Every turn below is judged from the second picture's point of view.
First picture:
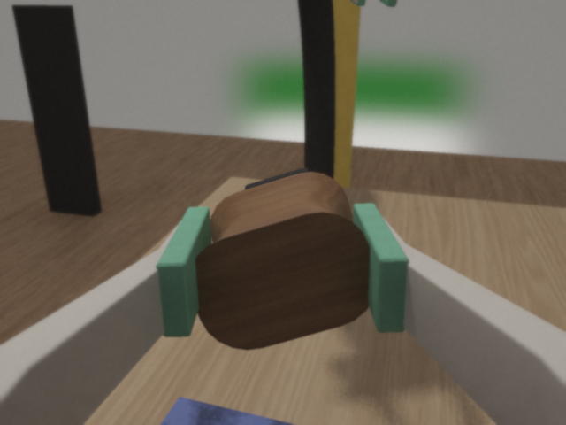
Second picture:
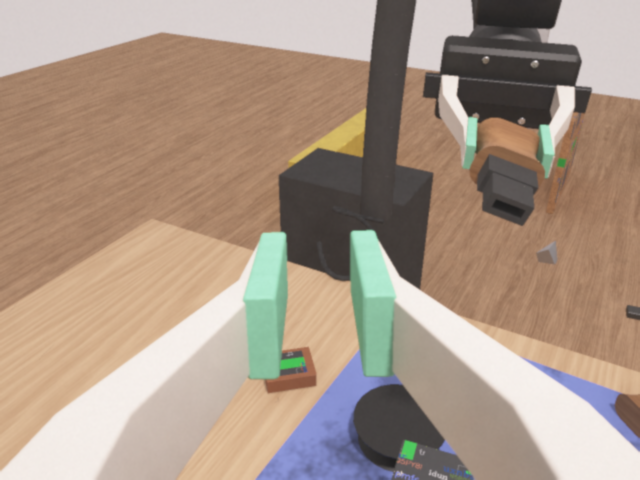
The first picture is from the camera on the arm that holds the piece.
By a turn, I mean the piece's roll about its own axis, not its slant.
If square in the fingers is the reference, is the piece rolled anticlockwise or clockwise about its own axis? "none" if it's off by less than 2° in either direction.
clockwise
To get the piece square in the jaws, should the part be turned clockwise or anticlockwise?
anticlockwise
